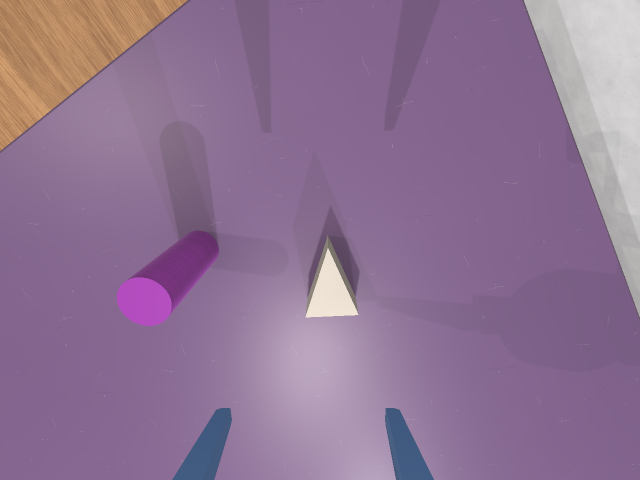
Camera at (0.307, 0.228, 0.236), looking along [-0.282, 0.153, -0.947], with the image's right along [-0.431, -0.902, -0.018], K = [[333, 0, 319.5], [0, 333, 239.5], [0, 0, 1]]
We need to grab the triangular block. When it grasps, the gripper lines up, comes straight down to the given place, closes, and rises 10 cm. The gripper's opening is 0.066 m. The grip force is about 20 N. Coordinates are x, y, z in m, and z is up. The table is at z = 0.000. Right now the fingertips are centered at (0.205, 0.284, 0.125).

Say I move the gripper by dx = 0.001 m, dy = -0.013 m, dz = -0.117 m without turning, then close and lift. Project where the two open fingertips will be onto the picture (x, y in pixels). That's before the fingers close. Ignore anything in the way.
(287, 280) and (375, 279)

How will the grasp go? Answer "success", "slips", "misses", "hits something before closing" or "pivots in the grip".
success
